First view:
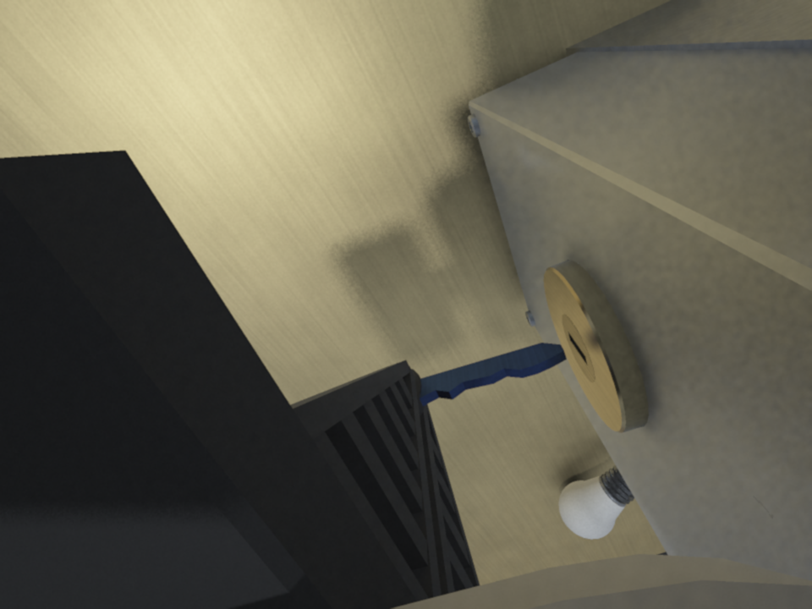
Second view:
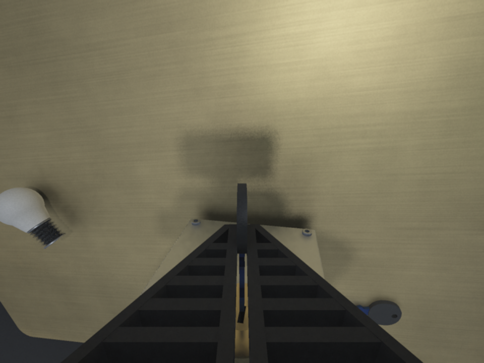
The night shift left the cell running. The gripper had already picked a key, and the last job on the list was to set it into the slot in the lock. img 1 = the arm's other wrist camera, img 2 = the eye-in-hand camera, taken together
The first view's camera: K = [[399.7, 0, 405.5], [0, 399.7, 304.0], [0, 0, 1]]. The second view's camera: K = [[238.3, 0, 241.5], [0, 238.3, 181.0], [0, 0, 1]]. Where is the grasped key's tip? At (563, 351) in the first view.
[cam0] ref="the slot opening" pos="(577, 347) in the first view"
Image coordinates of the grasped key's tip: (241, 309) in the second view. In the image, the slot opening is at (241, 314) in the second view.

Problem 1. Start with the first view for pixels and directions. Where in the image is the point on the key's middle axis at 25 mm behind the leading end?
(435, 388)
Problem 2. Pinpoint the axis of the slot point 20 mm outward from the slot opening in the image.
(473, 383)
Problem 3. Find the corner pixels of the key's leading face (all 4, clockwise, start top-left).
(560, 344), (564, 350), (566, 359), (563, 353)
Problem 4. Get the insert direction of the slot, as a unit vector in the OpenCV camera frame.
[0.92, -0.35, -0.15]
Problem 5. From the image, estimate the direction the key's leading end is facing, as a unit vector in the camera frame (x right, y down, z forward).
[0.92, -0.32, -0.23]
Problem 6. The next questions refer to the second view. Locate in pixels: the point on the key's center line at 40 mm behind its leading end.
(242, 213)
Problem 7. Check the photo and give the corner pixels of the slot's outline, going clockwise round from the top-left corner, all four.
(240, 305), (246, 306), (243, 323), (236, 322)
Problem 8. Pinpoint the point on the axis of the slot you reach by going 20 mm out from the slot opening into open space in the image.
(241, 274)
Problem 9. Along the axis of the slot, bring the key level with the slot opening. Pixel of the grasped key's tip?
(241, 313)
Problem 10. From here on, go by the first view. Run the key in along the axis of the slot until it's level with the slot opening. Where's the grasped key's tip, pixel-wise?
(577, 347)
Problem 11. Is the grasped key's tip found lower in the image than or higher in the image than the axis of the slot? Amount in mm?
higher, 0.1 mm
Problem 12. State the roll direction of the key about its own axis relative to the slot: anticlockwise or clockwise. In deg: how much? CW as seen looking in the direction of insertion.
anticlockwise, 9.4 degrees
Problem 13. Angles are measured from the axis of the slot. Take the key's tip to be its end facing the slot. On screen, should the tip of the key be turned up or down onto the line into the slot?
up
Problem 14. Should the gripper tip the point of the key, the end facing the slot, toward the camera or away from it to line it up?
Away from it
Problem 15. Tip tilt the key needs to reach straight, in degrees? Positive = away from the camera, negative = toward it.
+3.8°
